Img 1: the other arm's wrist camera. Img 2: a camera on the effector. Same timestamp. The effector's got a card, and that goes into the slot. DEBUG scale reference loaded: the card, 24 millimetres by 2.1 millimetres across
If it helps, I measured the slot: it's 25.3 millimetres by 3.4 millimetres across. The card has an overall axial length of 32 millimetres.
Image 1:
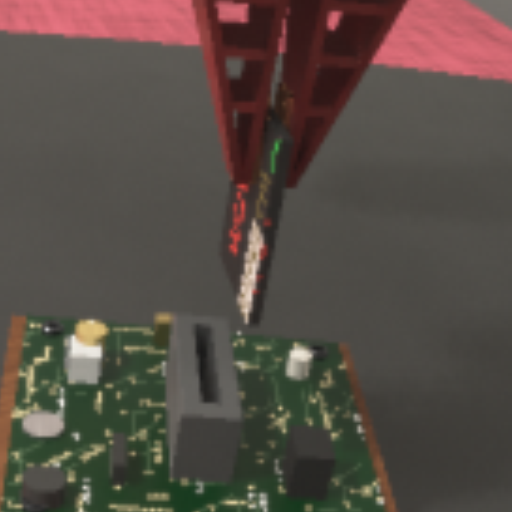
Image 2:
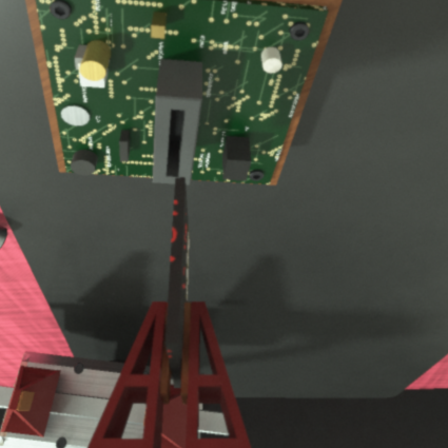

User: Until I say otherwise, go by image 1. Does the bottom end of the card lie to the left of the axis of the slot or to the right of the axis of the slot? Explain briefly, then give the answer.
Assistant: Leading end at (238, 288), slot at (206, 362)
Gap along the axis ≈ 16.6 mm
Pushed straight in, it lands at (223, 371)
Its miss has a component of 17.9 px to the right
Scale that way ≈ 5.71 px/mm
Offset = 17.9 / 5.71 = 3.1 mm
So: right
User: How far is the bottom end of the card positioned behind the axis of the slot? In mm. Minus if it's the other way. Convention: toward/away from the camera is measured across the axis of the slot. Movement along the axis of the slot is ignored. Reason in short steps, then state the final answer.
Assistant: Image 1: leading end at (238, 288), slot at (206, 362)
Image 2: leading end at (182, 209), slot at (174, 145)
Let g be the gap along the axis, d the offset away from image 1's camera, and s the offset to the right in image 1
s ≈ 3.1 mm
In image 1 it looks 13.0 mm out along the axis: 0.85 g + 0.53 d = 13.0
In image 2 it looks 14.1 mm out along the axis: 0.75 g - 0.65 d + 0.11 s = 14.1
Solving: g = 16.6 mm, d = -2.0 mm
So: -2.0
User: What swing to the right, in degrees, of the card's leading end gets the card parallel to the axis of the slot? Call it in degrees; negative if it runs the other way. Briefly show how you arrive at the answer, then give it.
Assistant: Leading end at (238, 288)
10 mm back along its center line: (247, 235)
If it were straight, that would be at (247, 235)
The difference has a component of 0.0 px to the right
At about 6.14 px/mm, that's 0.0 / 6.14 = 0.0 mm
Its back end leans asin(0.0 / 10) = 0° that way
So: 0
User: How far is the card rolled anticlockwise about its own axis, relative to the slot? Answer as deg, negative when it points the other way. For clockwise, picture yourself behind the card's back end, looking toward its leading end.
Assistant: +6
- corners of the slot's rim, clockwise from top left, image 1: (193, 324), (211, 325), (221, 404), (201, 402)
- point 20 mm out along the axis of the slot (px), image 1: (223, 261)
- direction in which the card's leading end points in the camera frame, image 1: [-0.09, 0.85, 0.52]
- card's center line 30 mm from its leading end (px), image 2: (176, 355)
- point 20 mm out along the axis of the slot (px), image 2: (170, 215)
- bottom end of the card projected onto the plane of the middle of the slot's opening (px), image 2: (185, 153)
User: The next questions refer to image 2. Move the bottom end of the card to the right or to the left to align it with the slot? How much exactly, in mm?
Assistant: left, 2.7 mm
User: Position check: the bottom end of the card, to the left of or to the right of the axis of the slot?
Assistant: right
